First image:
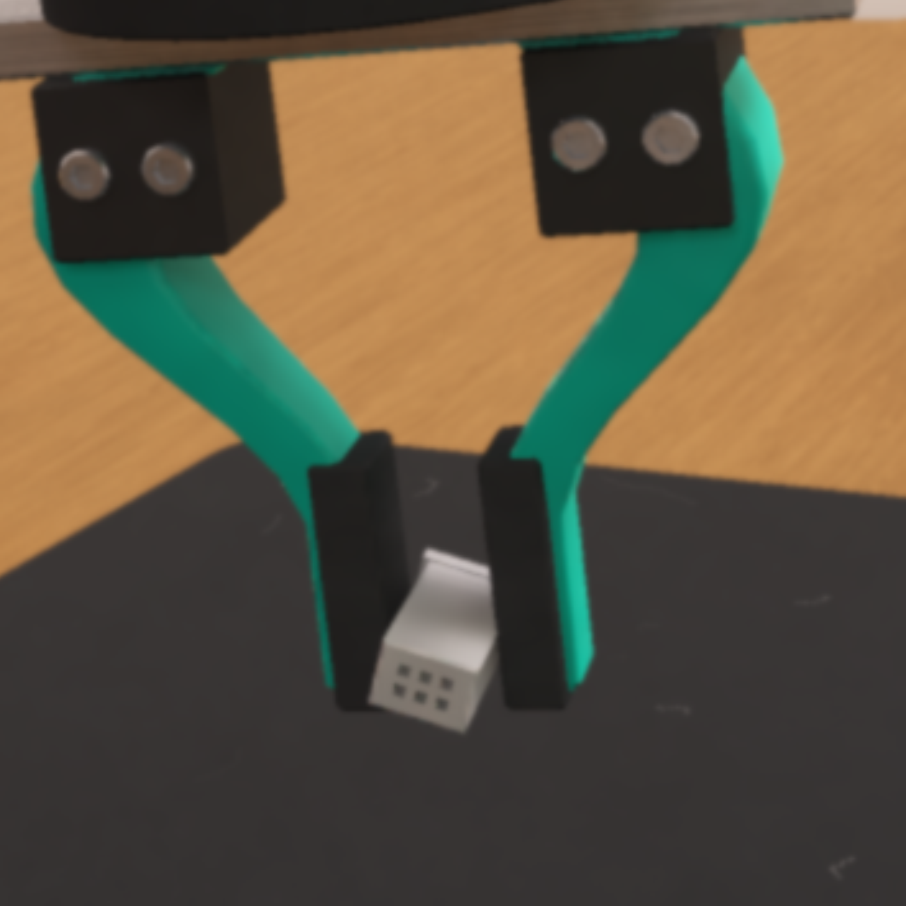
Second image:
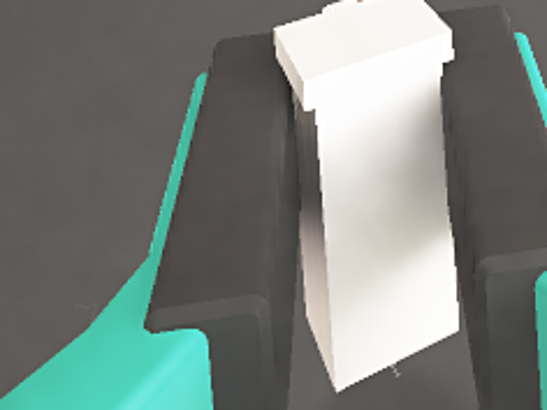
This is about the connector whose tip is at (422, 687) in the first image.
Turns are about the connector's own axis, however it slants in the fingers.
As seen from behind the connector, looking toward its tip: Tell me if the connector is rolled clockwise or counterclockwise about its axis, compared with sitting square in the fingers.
Counterclockwise

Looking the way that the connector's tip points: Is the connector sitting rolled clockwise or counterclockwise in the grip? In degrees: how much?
20° counterclockwise

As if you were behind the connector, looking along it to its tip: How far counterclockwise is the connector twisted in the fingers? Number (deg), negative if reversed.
20
